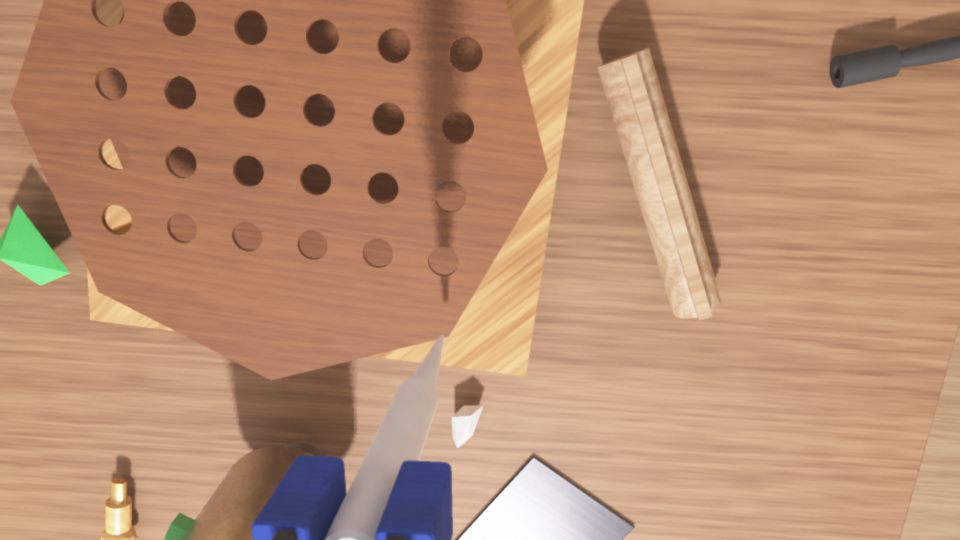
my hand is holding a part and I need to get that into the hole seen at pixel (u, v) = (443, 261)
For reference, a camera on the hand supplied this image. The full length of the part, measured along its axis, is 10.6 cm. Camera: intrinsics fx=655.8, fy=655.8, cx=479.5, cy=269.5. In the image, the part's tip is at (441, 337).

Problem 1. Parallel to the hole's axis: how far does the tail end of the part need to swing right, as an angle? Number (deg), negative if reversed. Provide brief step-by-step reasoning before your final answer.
Tip at (441, 337)
50 mm back along its center line: (412, 409)
If it were straight, that would be at (422, 412)
The difference has a component of 10.6 px left
At about 3.91 px/mm, that's 10.6 / 3.91 = 2.7 mm
Its tail end leans asin(2.7 / 50) = 3° that way, so its tip points right
=> 3
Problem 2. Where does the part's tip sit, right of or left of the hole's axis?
right
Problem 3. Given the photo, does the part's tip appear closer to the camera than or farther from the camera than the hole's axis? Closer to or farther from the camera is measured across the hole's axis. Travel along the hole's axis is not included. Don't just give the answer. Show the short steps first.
Tip at (441, 337), hole at (443, 261)
Gap along the axis ≈ 8.8 mm
Pushed straight in, it lands at (444, 327)
Its miss has a component of 62.5 px farther from the camera
Scale that way ≈ 2.8 px/mm
Offset = 62.5 / 2.8 = 22.3 mm
=> farther
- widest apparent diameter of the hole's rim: 31 px
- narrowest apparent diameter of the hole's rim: 29 px
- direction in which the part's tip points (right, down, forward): [0.10, -0.27, 0.96]
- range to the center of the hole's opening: 21.8 cm
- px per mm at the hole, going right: 3.0
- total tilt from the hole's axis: 3 degrees
